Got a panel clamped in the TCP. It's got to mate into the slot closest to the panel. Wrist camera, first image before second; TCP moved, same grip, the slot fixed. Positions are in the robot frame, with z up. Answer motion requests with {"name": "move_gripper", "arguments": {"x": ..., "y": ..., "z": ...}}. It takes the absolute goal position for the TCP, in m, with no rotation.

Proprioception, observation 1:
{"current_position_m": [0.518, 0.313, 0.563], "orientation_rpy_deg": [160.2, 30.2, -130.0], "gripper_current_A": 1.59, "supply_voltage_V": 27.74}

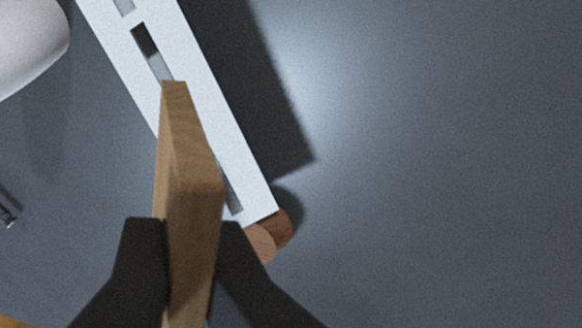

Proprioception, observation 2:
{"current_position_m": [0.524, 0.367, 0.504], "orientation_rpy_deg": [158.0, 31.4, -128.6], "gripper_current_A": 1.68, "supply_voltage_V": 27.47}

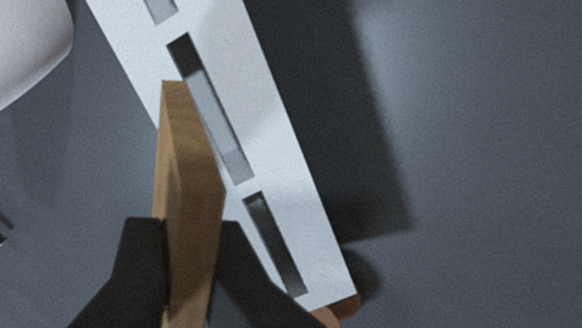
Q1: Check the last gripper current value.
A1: 1.68 A
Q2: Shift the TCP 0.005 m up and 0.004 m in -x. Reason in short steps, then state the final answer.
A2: Now at [0.524, 0.367, 0.504]
Move by [-0.004, 0.000, 0.005]
x: 0.524 - 0.004 = 0.520
y: 0.367 + 0.000 = 0.367
z: 0.504 + 0.005 = 0.509
=> {"name": "move_gripper", "arguments": {"x": 0.520, "y": 0.367, "z": 0.509}}
